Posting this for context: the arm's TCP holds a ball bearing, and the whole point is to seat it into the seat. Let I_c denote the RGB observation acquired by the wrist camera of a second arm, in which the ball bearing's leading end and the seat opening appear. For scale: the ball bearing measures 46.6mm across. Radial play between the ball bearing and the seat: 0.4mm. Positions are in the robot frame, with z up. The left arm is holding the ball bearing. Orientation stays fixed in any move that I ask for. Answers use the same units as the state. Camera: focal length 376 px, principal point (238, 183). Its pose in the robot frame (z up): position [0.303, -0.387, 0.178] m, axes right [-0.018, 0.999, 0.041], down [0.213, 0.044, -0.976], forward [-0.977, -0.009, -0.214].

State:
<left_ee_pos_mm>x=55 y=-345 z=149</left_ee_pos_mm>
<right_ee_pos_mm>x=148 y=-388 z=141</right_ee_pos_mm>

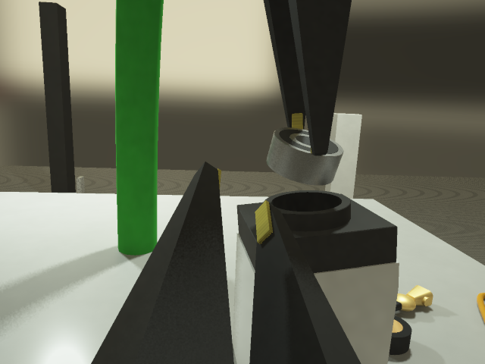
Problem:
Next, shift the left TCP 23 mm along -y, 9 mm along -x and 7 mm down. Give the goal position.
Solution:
x=46 y=-368 z=142
